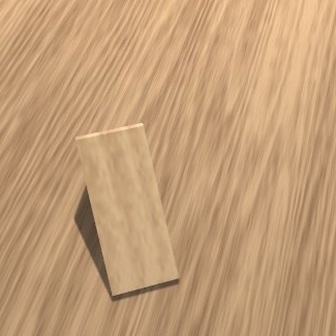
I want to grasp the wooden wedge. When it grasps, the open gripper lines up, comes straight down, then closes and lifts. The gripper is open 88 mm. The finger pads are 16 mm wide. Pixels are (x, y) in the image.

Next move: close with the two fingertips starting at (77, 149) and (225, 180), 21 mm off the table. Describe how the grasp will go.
It's held firmly, and lifts cleanly.
